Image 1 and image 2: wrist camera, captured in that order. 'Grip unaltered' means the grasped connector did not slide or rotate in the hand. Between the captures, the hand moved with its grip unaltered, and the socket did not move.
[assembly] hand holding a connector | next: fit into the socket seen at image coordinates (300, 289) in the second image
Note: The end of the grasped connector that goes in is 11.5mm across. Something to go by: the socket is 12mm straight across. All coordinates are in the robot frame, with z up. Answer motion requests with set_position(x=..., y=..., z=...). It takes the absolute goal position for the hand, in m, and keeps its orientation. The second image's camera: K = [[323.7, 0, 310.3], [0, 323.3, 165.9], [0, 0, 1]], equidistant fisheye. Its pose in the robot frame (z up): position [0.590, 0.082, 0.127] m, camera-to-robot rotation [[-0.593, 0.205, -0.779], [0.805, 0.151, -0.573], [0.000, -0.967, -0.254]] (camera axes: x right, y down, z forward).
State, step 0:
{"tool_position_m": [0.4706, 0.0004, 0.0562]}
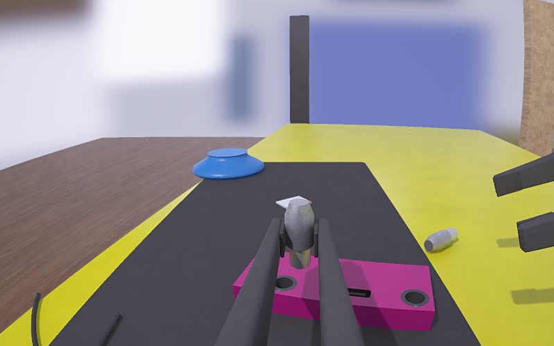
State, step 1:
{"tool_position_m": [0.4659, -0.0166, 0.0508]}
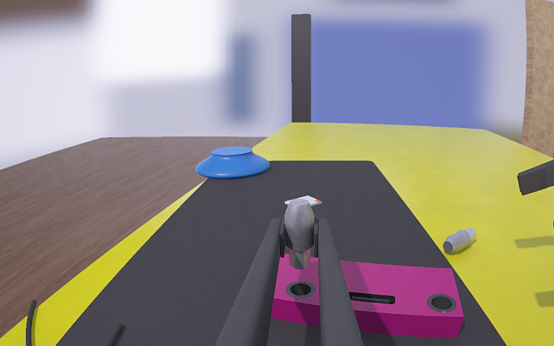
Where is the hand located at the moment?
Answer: [0.4659, -0.0166, 0.0508]

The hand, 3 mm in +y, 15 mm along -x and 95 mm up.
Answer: set_position(x=0.4509, y=-0.0136, z=0.1458)

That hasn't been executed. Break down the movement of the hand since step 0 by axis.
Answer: [-0.0047, -0.0170, -0.0054]
